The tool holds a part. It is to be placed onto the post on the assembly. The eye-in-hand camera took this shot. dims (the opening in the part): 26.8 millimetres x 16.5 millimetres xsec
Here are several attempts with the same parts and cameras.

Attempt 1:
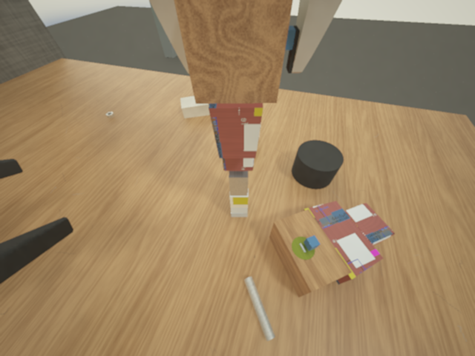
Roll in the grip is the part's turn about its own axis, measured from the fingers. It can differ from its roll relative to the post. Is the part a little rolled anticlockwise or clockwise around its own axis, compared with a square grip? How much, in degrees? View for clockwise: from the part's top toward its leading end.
0°

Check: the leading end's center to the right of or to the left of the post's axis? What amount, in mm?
0.0 mm

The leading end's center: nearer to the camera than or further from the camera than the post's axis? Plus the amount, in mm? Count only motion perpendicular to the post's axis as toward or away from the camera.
0.0 mm

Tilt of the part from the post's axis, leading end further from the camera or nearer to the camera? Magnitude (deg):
0°

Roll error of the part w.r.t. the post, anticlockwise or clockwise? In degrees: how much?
0°

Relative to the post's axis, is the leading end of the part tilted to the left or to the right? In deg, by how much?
0°
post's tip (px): x=238, y=164

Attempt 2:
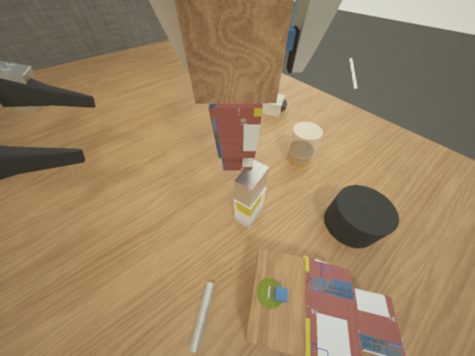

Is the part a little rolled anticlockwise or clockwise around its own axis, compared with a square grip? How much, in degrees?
0°

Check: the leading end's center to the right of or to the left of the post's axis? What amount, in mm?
left, 10.8 mm

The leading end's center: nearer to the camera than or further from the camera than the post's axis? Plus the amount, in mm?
further, 11.6 mm

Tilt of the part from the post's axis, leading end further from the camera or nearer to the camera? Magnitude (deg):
0°

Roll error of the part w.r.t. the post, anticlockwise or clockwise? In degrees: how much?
anticlockwise, 33°

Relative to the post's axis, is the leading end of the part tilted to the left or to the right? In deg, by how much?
0°
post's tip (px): x=252, y=173

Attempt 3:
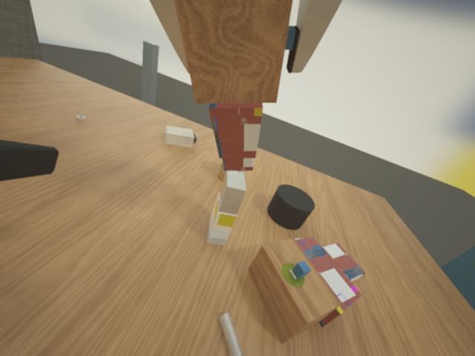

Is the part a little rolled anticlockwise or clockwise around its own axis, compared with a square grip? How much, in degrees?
0°

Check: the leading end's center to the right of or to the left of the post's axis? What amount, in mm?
left, 4.5 mm

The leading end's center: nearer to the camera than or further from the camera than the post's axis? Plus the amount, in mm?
further, 1.9 mm

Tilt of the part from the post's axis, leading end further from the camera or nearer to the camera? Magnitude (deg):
further, 23°

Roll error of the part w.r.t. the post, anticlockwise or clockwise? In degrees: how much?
clockwise, 1°

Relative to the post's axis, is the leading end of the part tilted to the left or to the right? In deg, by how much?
right, 14°
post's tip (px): x=236, y=179

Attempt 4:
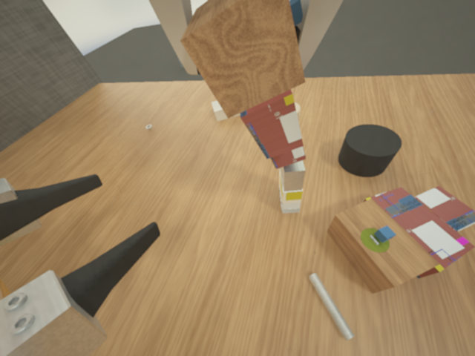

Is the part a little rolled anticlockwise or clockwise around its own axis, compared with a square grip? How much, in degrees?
anticlockwise, 4°

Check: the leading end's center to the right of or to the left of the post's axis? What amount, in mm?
left, 4.7 mm

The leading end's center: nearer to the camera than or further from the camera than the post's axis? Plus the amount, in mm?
nearer, 1.7 mm

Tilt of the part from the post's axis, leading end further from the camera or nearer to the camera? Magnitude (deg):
further, 4°

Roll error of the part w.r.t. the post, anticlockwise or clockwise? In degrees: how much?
anticlockwise, 4°

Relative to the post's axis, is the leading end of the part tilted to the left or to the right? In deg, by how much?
right, 16°
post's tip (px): x=291, y=158

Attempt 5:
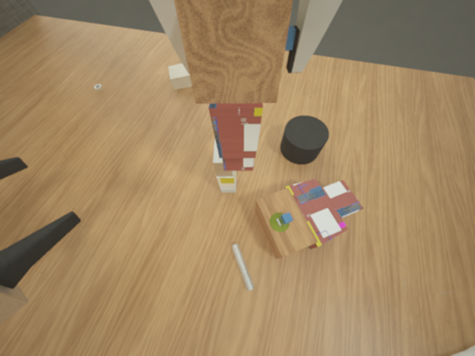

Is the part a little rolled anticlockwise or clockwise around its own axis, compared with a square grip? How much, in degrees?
0°

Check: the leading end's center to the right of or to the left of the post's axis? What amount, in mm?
right, 11.8 mm

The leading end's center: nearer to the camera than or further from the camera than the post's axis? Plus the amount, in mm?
nearer, 15.8 mm

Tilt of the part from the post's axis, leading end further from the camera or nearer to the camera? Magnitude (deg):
nearer, 12°

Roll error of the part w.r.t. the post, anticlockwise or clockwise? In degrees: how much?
0°

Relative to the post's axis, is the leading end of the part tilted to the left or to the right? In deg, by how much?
left, 3°
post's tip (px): x=222, y=149

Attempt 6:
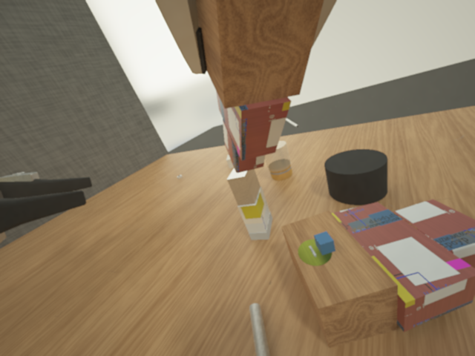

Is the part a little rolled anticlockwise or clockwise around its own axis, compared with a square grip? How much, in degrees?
anticlockwise, 18°

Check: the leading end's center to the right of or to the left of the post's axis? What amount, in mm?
right, 6.5 mm

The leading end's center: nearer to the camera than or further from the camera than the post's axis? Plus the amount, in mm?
nearer, 6.1 mm

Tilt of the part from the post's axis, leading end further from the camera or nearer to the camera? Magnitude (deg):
further, 29°

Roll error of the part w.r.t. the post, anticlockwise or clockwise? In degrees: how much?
anticlockwise, 29°

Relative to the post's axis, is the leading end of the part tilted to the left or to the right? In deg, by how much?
left, 14°
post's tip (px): x=239, y=170

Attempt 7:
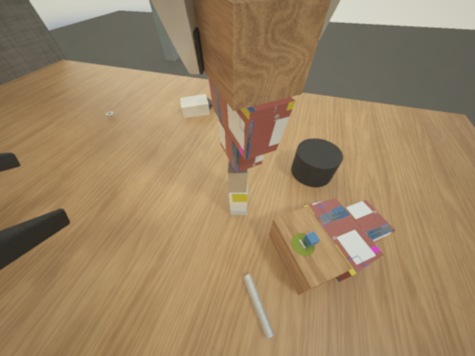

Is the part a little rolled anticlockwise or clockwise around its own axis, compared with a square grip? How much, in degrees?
anticlockwise, 25°

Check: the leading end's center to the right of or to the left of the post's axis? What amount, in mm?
right, 2.1 mm

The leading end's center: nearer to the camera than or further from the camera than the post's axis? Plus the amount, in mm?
nearer, 0.7 mm

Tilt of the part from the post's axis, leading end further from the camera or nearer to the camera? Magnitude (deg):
further, 2°

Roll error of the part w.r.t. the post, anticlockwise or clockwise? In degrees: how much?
anticlockwise, 25°

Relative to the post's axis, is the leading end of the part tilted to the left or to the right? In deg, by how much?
left, 2°
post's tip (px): x=237, y=161
